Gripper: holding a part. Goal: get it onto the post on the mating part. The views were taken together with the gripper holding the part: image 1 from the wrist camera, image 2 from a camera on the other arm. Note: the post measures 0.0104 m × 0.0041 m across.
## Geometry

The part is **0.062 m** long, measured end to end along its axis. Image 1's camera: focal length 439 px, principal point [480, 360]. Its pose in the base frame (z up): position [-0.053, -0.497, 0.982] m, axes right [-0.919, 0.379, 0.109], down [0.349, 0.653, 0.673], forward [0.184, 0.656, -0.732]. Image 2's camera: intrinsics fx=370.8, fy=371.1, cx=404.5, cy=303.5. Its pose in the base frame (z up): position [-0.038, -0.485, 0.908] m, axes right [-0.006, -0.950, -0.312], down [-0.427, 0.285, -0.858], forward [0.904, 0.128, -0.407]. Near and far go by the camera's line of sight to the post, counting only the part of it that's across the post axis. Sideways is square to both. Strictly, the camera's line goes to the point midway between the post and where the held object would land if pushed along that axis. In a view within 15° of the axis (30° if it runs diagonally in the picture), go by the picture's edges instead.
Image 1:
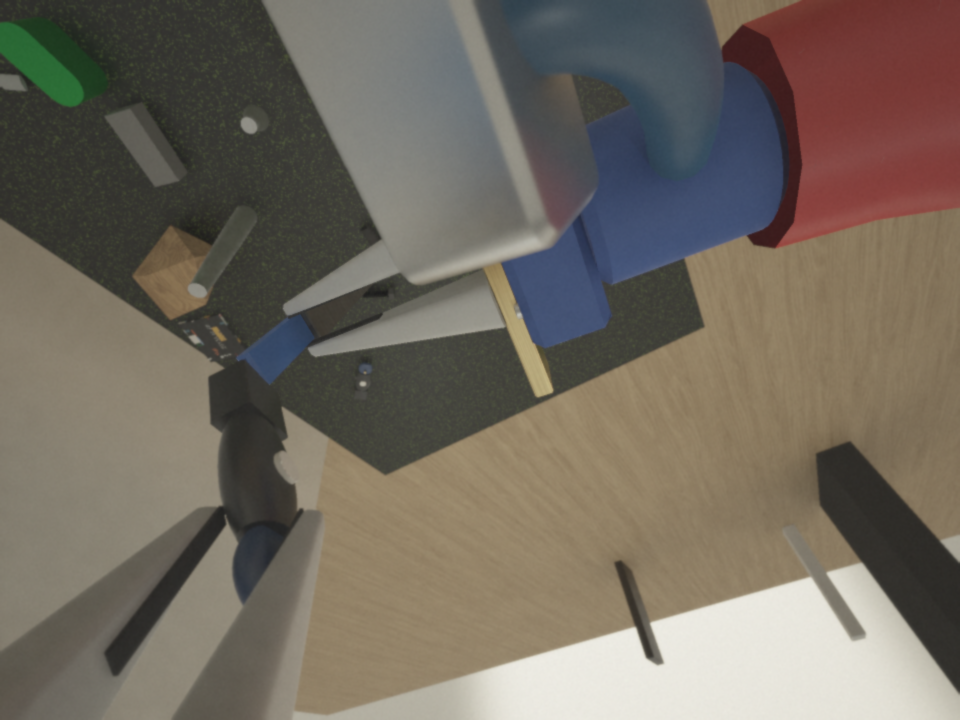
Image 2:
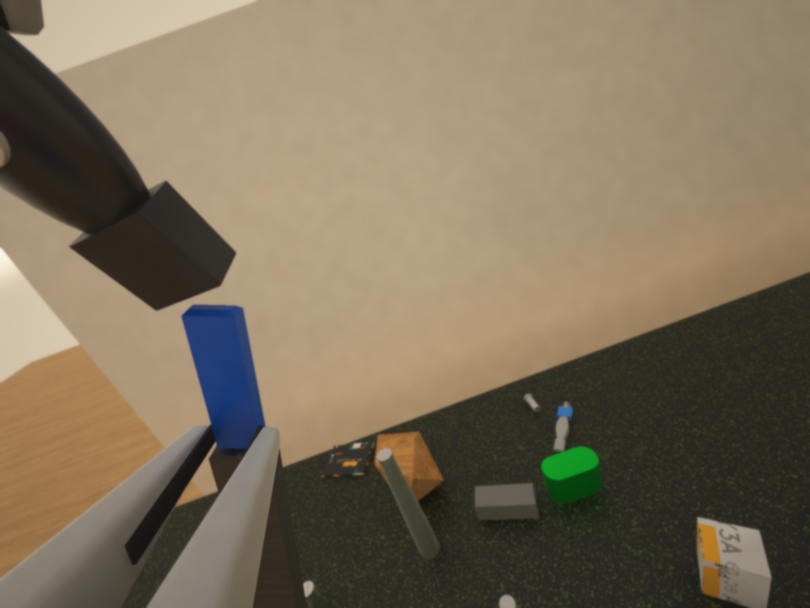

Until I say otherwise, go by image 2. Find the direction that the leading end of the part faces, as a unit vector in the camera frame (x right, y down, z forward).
[0.41, 0.63, 0.66]

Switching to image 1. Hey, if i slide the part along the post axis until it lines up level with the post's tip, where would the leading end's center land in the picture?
[254, 377]

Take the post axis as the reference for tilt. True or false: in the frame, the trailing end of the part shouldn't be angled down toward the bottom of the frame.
True

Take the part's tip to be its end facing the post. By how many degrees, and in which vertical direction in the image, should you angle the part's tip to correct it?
30° down

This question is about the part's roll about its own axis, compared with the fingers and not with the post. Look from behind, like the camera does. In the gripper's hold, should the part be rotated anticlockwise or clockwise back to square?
It should be rotated clockwise by 19 degrees.

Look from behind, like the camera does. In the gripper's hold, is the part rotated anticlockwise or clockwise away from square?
It's rotated anticlockwise by 19 degrees.

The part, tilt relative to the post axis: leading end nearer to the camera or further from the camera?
Further

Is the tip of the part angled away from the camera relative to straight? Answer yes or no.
yes

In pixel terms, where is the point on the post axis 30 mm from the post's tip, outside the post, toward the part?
[183, 433]

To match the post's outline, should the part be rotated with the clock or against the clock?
against

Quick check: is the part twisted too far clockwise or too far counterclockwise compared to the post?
clockwise

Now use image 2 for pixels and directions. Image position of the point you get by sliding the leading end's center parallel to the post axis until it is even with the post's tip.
[203, 306]

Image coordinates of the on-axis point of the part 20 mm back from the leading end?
[98, 195]

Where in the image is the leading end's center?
[197, 281]

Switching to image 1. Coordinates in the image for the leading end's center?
[245, 386]

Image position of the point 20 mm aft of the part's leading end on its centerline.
[252, 440]

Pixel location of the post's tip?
[251, 372]

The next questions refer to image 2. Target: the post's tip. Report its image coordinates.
[211, 307]

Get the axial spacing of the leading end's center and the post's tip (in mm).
5.4
